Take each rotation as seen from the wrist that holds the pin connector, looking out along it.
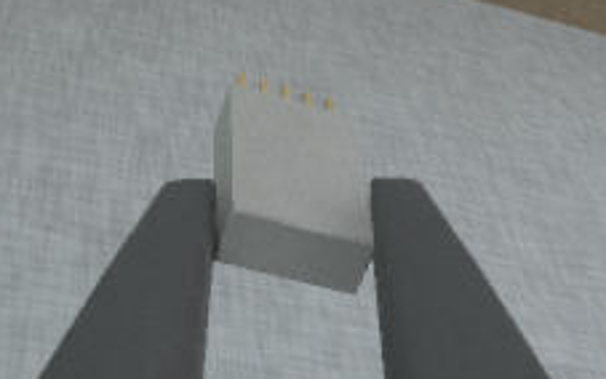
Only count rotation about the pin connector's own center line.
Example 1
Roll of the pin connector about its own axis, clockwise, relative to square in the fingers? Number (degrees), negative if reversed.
19
